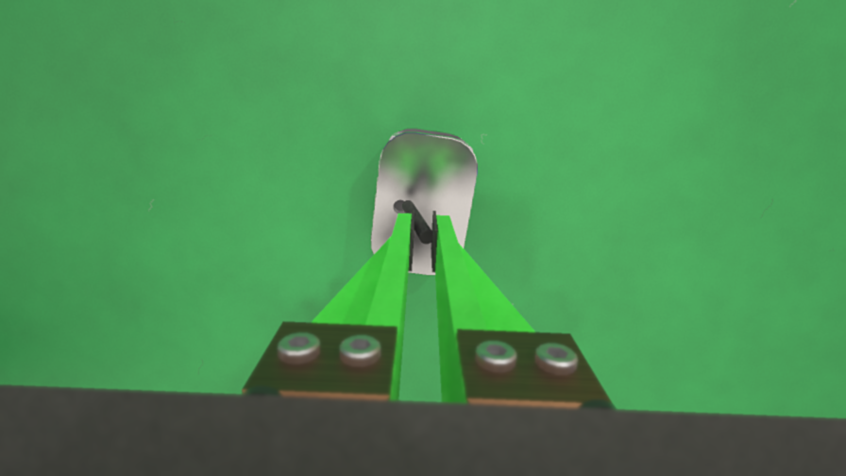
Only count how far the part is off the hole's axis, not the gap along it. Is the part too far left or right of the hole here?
right
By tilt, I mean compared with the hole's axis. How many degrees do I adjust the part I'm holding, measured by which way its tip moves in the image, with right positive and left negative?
10°
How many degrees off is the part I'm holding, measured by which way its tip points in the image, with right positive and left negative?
-10°
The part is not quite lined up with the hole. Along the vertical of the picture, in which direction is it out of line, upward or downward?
Upward
